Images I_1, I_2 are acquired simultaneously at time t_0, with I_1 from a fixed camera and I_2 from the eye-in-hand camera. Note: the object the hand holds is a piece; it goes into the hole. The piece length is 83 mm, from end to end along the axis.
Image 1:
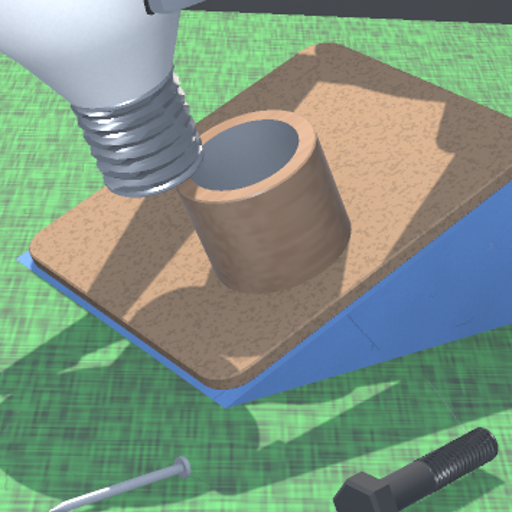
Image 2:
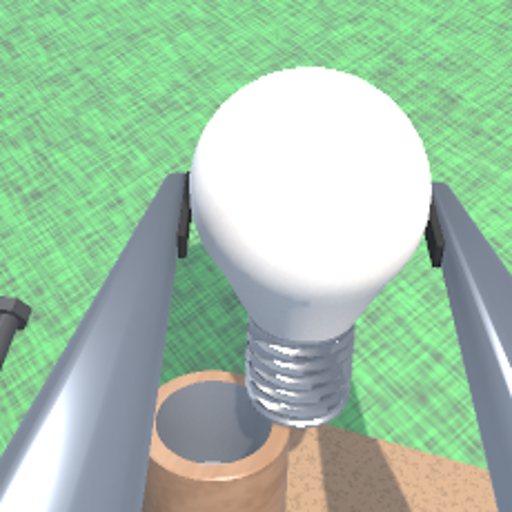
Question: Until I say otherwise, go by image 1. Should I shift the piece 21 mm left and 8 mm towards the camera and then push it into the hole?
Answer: Not yet. That move goes the wrong way. Tilt the piece's tail end 2 degrees left, pivoting on its leading end. Move the piece 21 mm right and 8 mm towards the camera. Then slide it straight in.
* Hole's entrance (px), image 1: [243, 154]
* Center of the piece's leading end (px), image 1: [155, 168]
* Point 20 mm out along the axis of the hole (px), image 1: [215, 85]
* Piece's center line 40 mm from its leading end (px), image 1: [97, 24]
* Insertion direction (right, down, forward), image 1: [0.25, 0.72, 0.65]
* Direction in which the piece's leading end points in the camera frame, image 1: [0.22, 0.75, 0.62]
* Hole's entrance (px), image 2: [214, 419]
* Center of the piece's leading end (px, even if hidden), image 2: [297, 391]
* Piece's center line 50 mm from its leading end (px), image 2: [307, 216]
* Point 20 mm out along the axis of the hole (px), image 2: [215, 348]
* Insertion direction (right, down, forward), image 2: [-0.02, 0.94, 0.34]
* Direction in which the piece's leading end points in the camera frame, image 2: [-0.02, 0.92, 0.39]
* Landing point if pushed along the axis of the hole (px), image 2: [296, 394]
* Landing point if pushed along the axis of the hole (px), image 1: [157, 171]
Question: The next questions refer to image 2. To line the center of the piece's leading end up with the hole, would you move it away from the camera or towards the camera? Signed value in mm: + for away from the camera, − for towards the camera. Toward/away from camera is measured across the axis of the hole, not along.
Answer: -10
